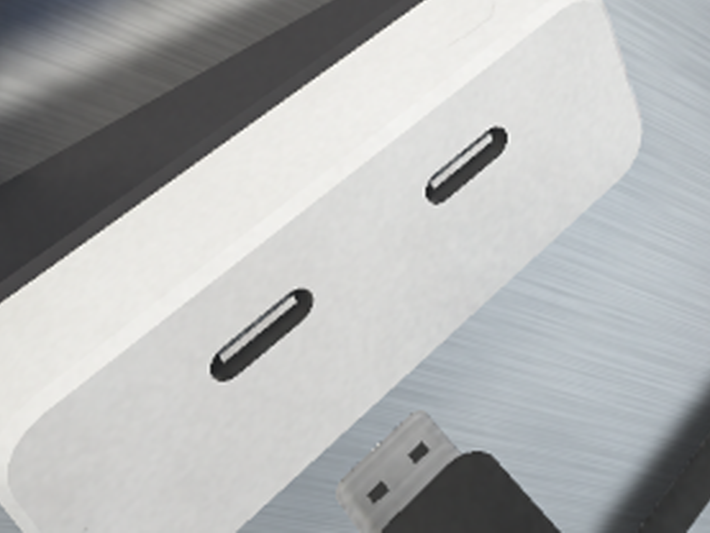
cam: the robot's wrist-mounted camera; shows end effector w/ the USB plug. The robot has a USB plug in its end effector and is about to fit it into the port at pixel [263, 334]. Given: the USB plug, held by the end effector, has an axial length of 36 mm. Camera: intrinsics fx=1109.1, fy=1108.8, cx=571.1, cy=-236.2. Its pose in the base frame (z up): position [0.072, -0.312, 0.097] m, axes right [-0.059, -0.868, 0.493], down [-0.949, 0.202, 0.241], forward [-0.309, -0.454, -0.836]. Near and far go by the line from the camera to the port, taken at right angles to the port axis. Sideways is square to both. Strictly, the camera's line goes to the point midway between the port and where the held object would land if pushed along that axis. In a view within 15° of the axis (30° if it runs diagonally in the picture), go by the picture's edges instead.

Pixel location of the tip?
(381,453)

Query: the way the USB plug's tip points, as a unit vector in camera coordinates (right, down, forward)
[-0.63, -0.17, 0.76]

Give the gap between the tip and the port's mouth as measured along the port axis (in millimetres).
10 mm

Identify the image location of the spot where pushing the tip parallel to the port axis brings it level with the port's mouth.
(318,373)

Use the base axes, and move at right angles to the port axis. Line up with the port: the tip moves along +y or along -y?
+y

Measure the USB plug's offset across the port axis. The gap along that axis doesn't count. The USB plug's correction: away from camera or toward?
Toward the camera.

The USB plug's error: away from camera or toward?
Away from the camera.

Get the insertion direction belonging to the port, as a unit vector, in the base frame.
[-0.04, 0.17, -0.98]

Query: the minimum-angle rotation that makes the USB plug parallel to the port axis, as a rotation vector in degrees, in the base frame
[0, 0, 0]

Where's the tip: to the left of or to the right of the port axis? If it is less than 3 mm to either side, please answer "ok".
ok

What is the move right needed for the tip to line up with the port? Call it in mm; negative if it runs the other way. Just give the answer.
-1

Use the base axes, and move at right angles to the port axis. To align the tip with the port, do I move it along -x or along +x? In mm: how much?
+x, 6 mm

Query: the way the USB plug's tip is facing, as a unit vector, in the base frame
[-0.04, 0.17, -0.99]
